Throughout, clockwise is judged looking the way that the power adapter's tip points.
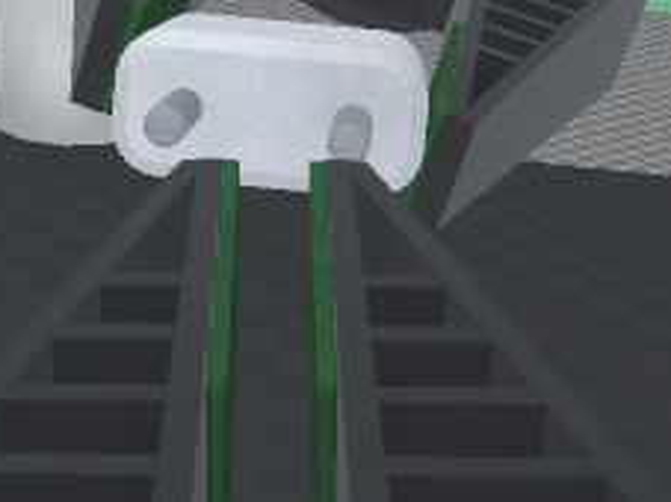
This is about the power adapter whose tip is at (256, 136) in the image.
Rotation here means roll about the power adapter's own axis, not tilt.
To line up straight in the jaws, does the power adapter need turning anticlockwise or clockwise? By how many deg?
14° anticlockwise
